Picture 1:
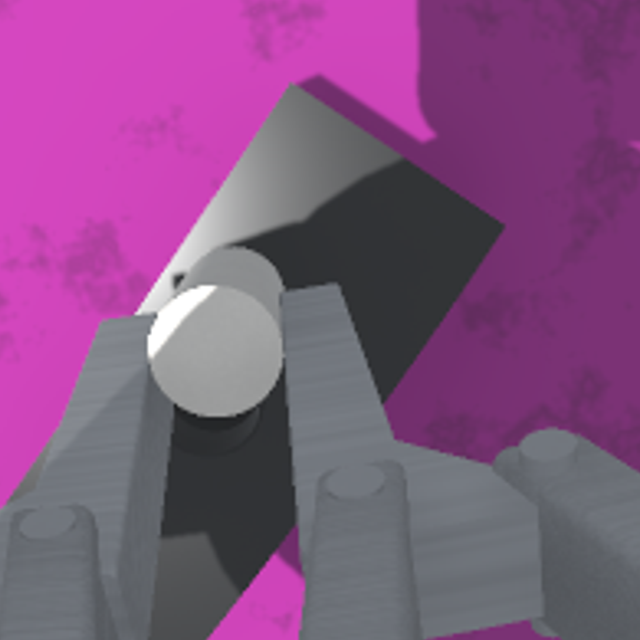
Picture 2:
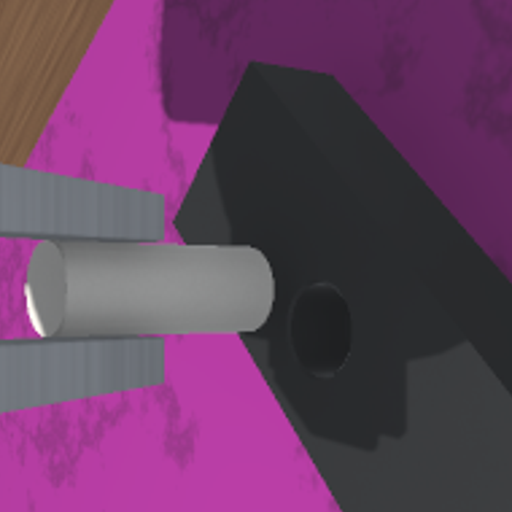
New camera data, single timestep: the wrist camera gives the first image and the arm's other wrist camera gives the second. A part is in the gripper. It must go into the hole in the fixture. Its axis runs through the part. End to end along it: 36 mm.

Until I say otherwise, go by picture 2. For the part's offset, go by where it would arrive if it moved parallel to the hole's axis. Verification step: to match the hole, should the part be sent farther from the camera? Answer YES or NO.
NO

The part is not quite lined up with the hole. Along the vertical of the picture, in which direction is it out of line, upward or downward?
Upward

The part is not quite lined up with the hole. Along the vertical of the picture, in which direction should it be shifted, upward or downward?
Downward

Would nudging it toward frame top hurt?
Yes
